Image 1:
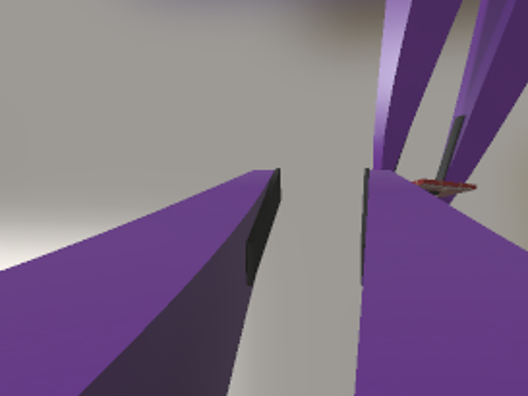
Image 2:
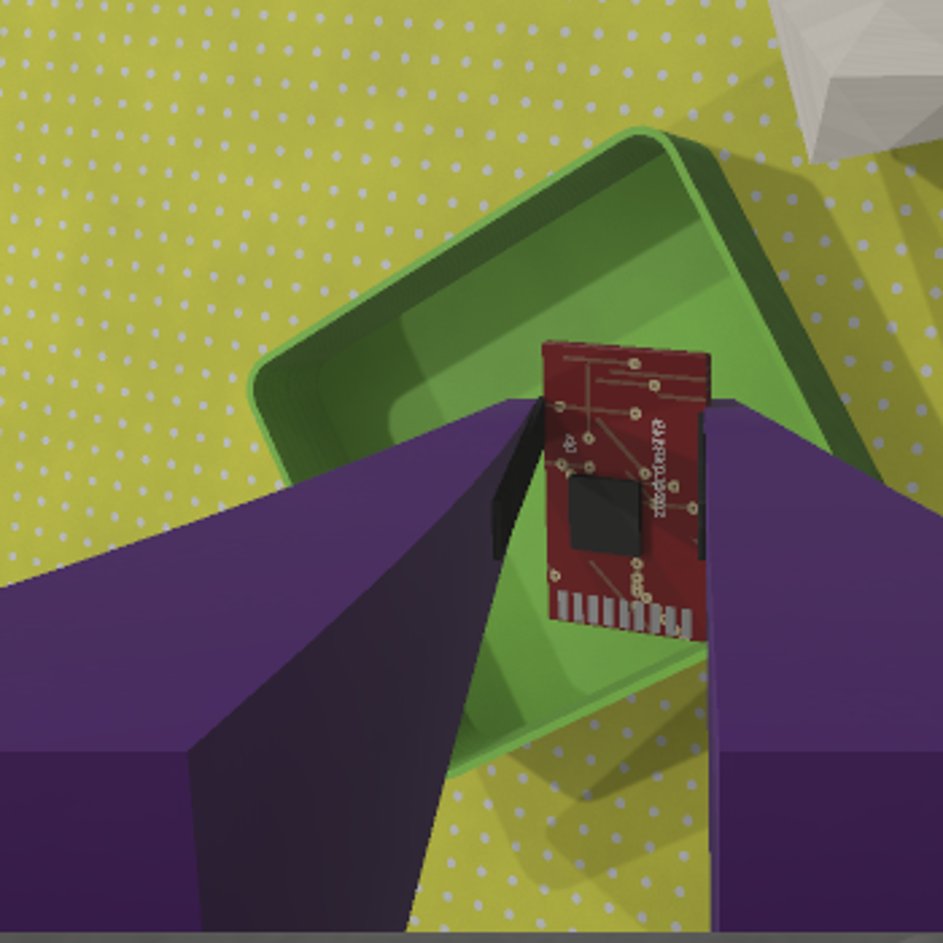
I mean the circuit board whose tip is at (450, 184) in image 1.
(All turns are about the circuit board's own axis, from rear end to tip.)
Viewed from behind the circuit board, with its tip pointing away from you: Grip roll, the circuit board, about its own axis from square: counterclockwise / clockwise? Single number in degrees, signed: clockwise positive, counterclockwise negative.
20
